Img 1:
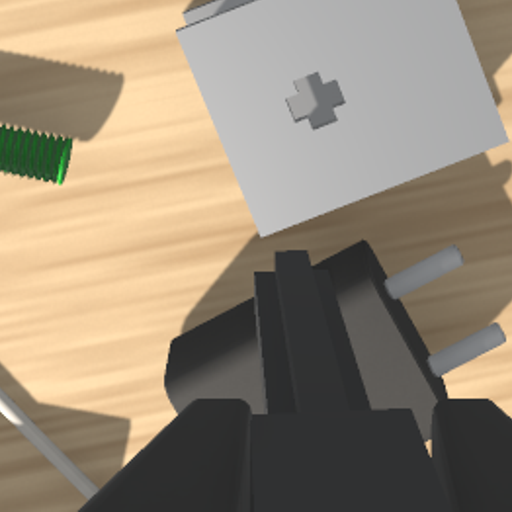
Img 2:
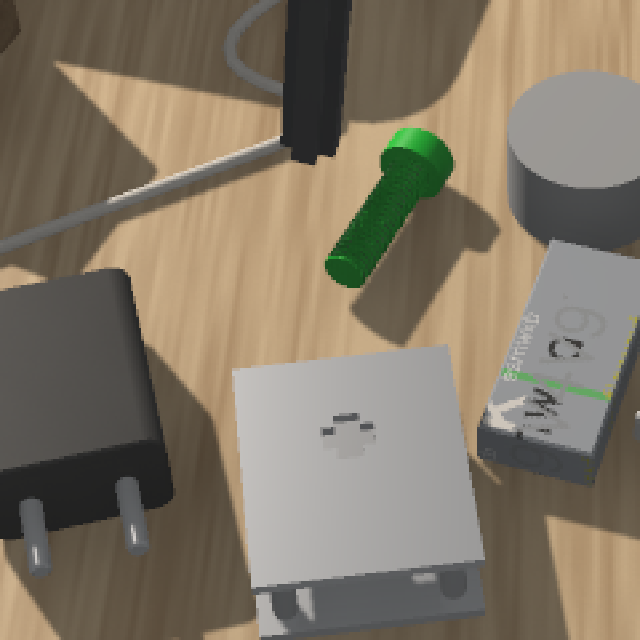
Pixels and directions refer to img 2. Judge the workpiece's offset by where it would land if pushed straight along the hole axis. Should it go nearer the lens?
Yes
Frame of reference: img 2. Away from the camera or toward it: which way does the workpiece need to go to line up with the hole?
toward
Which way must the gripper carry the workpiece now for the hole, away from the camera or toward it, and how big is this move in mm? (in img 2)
Toward the camera, 7 mm.
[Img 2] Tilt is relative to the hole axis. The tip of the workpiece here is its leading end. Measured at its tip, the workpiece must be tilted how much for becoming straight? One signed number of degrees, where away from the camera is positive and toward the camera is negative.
-5°
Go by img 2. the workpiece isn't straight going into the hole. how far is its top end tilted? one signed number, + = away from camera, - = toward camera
-5°
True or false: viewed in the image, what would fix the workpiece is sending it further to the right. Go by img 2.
True
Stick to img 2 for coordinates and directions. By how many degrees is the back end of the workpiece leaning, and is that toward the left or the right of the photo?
6°, toward the right.
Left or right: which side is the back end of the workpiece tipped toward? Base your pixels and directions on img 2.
Right
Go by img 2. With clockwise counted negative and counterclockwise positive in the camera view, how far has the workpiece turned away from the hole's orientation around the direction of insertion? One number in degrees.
-21°
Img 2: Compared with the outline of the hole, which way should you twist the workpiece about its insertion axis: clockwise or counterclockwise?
Twist it counterclockwise.
